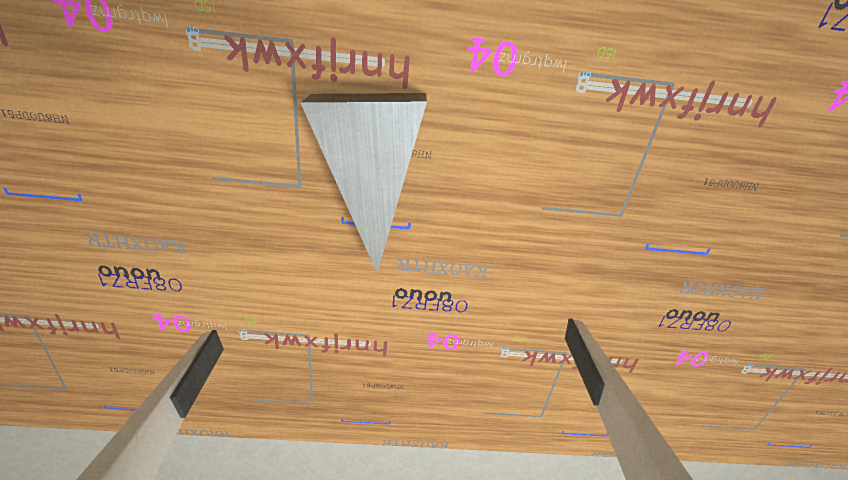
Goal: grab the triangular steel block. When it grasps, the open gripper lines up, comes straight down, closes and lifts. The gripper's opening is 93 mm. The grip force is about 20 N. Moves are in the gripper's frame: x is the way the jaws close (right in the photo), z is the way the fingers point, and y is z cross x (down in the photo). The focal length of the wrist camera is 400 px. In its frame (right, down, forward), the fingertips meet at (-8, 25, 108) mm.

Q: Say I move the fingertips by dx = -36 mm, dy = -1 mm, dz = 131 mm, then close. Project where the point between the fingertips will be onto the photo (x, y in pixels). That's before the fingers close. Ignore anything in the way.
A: (341, 164)

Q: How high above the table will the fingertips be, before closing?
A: 7 mm

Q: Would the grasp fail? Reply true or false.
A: false

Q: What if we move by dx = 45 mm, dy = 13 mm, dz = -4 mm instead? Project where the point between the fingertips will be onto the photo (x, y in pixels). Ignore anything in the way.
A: (559, 374)

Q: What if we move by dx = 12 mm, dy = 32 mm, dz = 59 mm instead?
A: (433, 292)

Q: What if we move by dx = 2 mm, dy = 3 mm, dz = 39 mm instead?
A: (406, 263)

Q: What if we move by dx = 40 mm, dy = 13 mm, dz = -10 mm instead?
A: (547, 391)
